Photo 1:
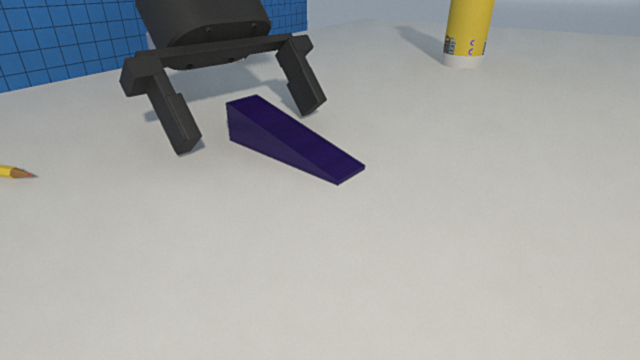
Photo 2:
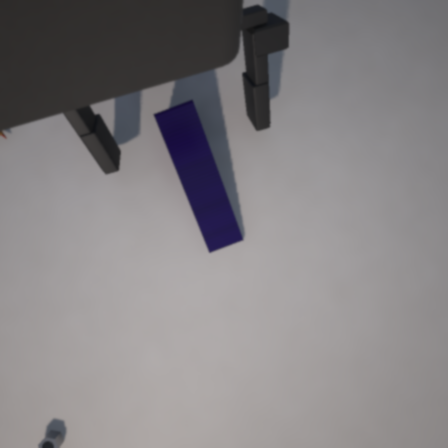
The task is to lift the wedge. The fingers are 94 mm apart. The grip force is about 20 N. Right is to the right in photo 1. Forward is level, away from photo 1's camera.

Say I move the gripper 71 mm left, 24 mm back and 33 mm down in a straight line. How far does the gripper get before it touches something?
About 12 mm
